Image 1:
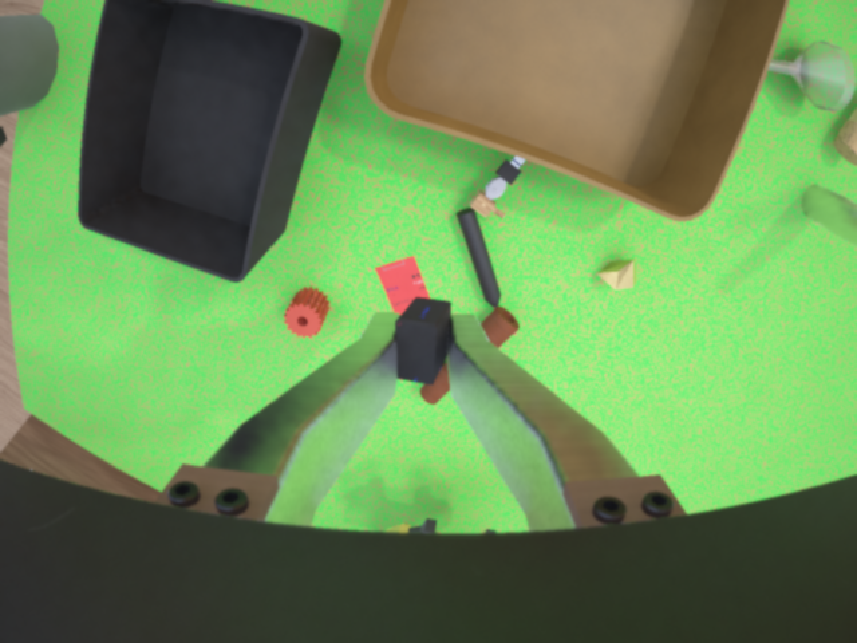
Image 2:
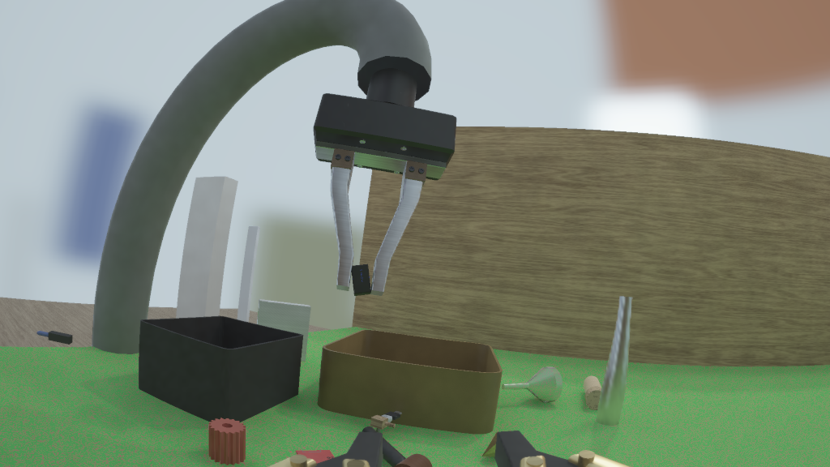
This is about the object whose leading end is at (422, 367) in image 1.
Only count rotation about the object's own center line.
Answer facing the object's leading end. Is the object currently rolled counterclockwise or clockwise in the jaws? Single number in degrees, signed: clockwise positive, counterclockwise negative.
-15
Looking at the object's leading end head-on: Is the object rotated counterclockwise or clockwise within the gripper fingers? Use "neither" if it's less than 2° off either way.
counterclockwise
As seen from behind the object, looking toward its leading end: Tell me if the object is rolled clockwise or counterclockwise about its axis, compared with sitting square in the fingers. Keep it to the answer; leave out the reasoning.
clockwise
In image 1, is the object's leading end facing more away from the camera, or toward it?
away
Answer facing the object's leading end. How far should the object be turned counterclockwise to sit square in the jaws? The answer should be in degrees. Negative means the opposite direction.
-15
